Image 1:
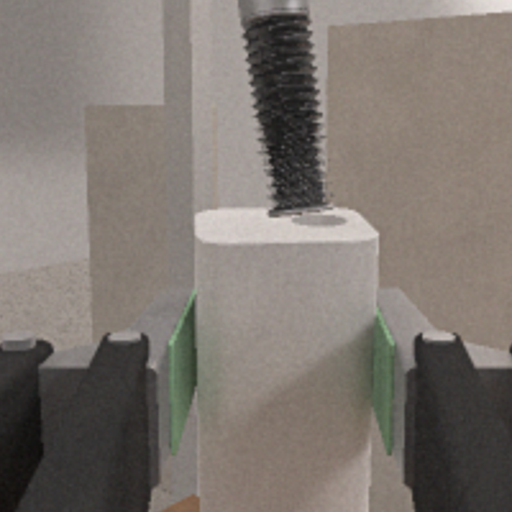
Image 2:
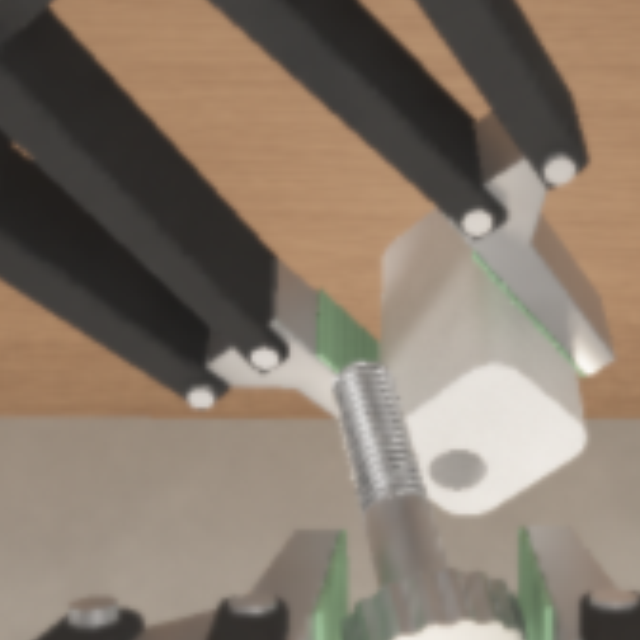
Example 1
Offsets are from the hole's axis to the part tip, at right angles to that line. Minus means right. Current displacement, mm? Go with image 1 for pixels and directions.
2.9 mm
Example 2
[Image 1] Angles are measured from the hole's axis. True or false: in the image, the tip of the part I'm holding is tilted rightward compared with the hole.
True
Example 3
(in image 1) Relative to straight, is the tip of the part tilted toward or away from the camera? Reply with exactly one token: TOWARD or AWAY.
TOWARD
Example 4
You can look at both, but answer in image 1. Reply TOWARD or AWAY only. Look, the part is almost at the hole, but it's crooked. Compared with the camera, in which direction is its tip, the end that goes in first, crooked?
TOWARD
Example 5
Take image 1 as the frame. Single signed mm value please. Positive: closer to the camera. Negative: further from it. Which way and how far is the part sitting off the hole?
31.3
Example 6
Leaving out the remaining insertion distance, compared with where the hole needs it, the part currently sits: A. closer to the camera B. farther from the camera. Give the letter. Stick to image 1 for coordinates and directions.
A
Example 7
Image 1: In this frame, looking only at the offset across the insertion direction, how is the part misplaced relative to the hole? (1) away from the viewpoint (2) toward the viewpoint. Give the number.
2
